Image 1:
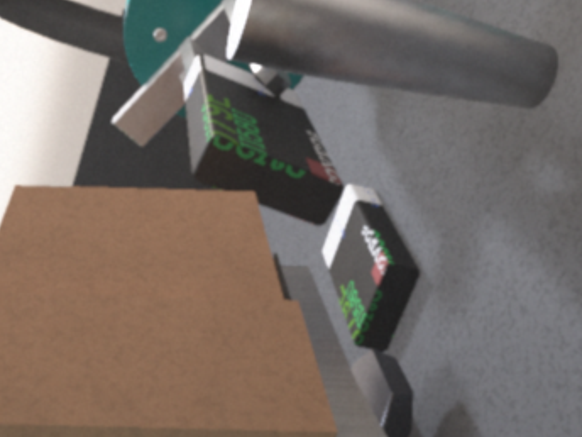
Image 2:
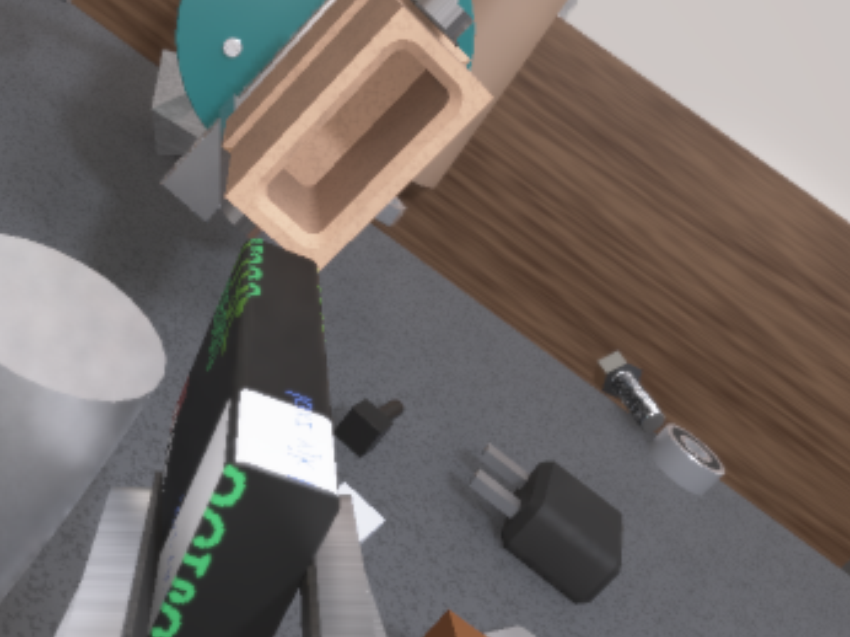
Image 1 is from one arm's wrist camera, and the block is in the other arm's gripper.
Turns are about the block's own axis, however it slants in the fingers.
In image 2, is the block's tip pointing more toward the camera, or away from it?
away
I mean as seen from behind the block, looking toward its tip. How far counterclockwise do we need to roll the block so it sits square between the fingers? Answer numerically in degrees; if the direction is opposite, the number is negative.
+20
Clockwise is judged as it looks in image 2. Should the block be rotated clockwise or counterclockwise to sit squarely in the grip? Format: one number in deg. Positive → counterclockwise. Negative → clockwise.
+20
